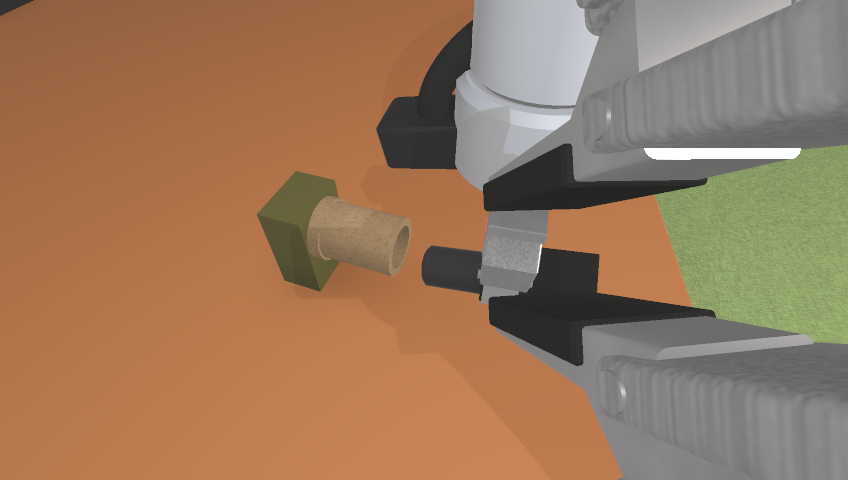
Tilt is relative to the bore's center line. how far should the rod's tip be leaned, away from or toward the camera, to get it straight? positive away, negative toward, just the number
-6°
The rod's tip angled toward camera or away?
away
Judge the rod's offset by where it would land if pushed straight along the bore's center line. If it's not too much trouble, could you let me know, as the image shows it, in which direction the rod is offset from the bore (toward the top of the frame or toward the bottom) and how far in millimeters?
Toward the bottom of the frame, 6.9 mm
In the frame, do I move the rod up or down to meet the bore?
up
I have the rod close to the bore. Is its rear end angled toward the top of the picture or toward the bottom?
Top
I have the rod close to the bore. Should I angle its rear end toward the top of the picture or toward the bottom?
Bottom
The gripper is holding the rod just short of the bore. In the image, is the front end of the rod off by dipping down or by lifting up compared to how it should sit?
down
